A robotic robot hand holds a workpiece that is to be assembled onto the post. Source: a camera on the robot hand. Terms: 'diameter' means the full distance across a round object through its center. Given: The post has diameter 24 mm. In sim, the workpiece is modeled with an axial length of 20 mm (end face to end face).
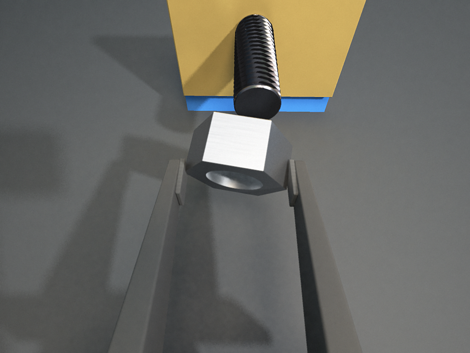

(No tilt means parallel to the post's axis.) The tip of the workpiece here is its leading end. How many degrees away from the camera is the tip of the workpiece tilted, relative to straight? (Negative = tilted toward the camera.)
-17°
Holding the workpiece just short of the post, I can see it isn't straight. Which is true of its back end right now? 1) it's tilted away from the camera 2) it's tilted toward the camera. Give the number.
1
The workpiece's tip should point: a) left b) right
a
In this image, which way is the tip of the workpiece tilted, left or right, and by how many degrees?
Right, 11 degrees
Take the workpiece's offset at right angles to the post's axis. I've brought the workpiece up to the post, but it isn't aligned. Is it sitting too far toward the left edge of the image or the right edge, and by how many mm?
The left edge, 7.2 mm
